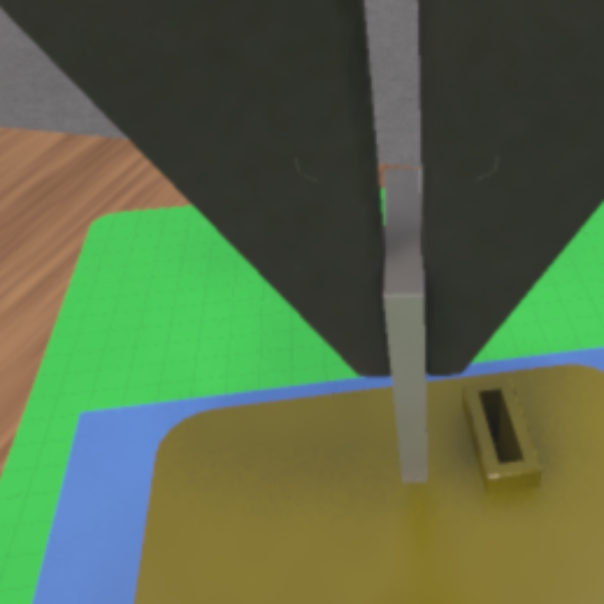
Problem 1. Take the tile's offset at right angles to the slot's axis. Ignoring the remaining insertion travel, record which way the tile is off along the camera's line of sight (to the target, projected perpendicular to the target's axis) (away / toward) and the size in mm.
Toward, 6.6 mm
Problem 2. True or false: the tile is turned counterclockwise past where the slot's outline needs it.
False
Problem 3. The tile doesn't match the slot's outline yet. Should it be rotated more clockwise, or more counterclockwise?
It should be rotated more counterclockwise.
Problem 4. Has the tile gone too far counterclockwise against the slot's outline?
No
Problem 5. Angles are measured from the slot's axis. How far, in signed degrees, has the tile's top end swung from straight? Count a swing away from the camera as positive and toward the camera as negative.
-16°
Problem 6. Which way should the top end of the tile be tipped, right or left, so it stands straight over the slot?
It should be tipped left.
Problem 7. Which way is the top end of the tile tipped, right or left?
It's tipped right.
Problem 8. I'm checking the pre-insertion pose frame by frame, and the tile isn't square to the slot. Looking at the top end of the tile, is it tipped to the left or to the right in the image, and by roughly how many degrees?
To the right, about 2°
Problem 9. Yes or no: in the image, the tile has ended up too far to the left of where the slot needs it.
Yes
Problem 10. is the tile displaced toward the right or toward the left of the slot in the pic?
toward the left
